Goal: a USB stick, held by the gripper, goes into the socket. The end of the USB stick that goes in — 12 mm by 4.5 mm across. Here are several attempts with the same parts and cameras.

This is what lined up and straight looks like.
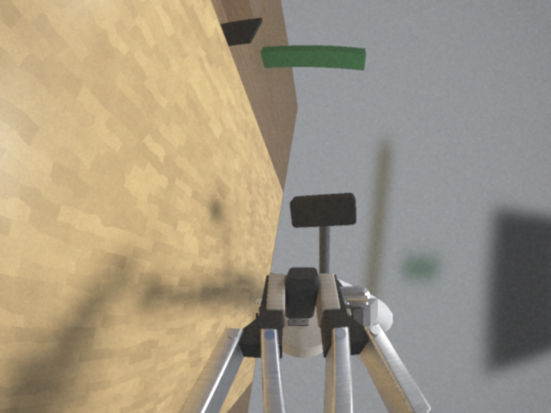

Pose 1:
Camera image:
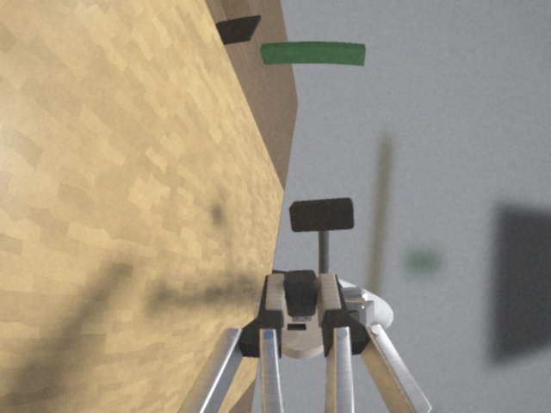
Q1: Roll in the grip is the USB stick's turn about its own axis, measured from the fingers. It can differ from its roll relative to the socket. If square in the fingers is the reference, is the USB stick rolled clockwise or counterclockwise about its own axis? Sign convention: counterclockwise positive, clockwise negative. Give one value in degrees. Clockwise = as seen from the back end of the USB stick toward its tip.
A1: 0

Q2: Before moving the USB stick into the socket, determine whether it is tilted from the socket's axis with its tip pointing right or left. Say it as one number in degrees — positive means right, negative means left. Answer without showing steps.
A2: +3

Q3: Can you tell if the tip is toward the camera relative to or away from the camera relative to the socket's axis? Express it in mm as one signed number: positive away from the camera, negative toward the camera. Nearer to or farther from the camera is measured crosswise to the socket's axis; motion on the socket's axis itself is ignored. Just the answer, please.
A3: +1
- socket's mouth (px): (296, 326)
